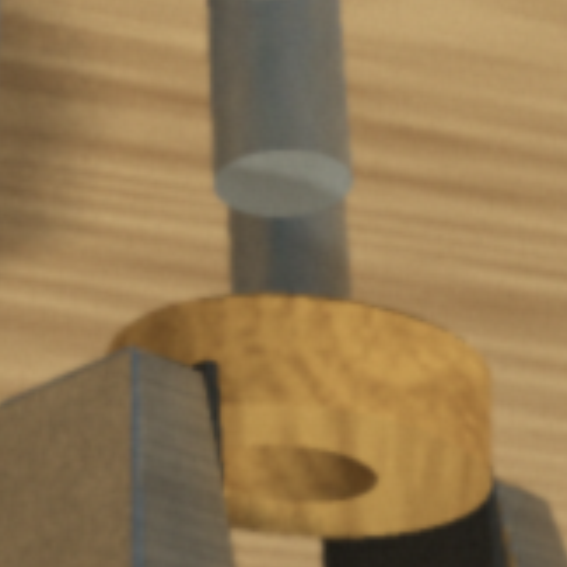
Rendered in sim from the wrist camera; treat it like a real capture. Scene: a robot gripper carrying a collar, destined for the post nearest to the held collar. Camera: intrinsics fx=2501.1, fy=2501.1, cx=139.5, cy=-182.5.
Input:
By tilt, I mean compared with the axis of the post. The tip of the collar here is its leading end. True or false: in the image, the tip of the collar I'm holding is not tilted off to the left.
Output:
True
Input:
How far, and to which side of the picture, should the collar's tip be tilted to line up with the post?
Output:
6° to the left
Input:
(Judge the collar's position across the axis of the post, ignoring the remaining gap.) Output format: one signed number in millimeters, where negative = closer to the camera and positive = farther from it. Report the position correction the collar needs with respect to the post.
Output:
-1.8
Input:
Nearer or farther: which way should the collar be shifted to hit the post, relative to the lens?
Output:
Nearer
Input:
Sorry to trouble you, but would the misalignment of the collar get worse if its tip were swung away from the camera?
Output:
No
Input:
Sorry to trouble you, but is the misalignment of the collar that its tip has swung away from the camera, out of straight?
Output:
No
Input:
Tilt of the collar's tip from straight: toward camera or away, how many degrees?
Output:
Toward, 3°
